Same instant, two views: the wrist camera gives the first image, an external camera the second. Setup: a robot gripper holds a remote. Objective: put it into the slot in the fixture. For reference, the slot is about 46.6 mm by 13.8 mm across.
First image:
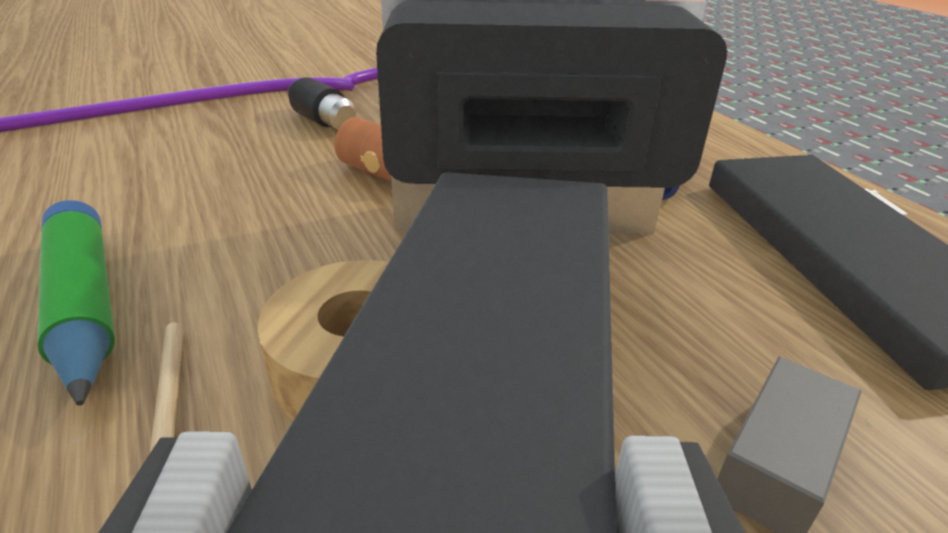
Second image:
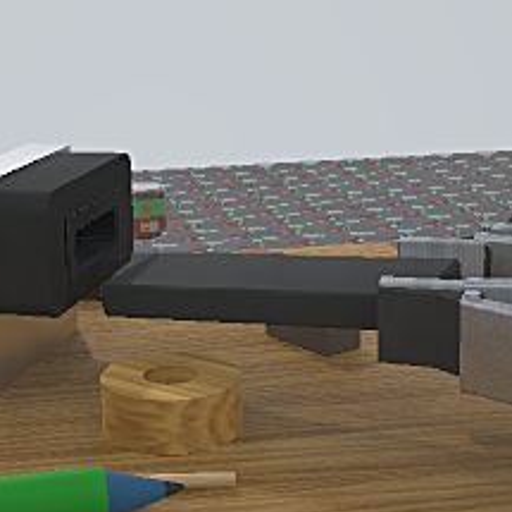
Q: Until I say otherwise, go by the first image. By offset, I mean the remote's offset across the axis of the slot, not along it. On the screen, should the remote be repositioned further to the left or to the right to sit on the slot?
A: It should be repositioned further to the right.
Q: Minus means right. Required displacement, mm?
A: -10.5 mm
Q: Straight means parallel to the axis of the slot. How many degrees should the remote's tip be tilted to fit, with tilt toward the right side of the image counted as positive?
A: -9°
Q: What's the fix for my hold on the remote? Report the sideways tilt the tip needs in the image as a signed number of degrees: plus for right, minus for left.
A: -9°
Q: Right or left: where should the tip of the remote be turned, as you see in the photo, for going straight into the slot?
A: left
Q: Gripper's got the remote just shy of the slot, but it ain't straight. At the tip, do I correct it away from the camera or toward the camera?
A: Toward
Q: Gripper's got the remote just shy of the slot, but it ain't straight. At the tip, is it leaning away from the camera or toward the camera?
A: Away
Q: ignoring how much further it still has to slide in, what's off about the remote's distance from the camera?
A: it's too far
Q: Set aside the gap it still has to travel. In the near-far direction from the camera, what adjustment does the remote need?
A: Move it nearer the camera.
